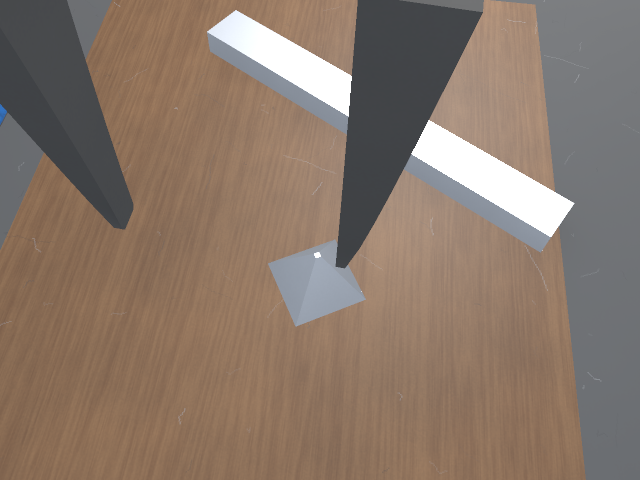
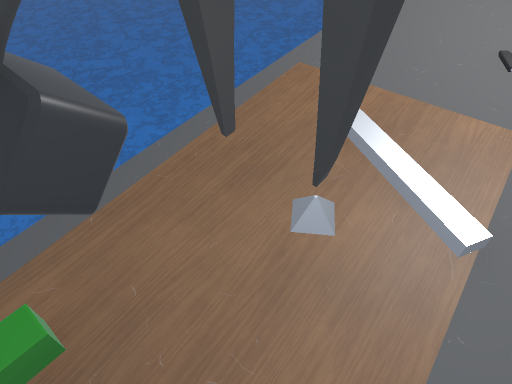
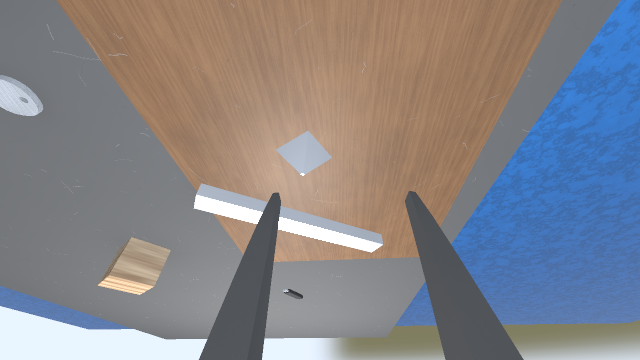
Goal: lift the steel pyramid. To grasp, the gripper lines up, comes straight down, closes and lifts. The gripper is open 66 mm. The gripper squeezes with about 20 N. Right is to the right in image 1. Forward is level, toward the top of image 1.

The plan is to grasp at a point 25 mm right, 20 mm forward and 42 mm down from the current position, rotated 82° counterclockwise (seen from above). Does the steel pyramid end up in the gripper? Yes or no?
No
